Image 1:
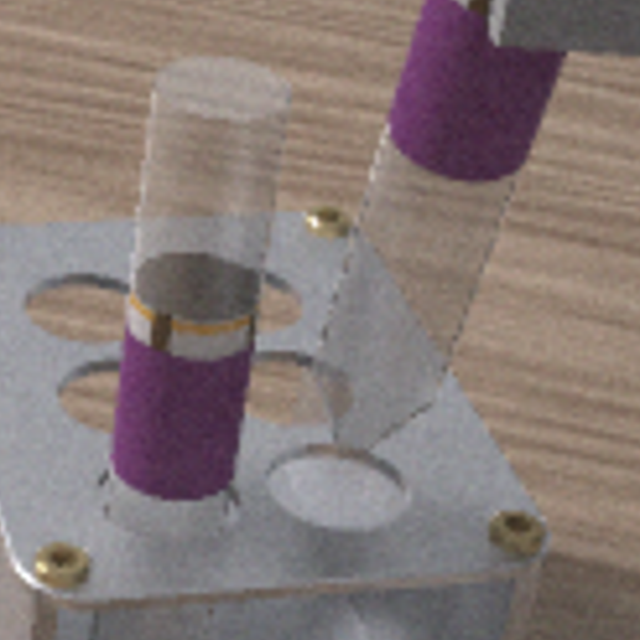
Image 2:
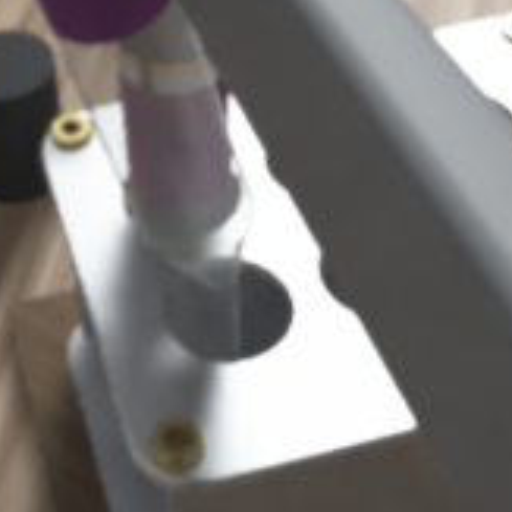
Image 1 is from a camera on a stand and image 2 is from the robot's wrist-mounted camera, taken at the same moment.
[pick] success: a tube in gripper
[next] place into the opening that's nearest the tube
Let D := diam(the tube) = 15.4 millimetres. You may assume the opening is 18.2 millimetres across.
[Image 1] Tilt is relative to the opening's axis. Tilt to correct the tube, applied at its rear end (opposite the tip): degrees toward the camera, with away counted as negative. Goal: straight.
-11.8°

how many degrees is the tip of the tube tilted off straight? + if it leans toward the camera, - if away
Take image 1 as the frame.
-11.8°

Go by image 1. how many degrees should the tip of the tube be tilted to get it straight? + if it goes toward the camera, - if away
+11.8°

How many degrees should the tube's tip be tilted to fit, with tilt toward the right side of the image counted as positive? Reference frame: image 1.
5.5°

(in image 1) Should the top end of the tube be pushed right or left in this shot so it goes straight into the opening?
Left.

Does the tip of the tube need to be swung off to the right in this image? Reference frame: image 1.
Yes.
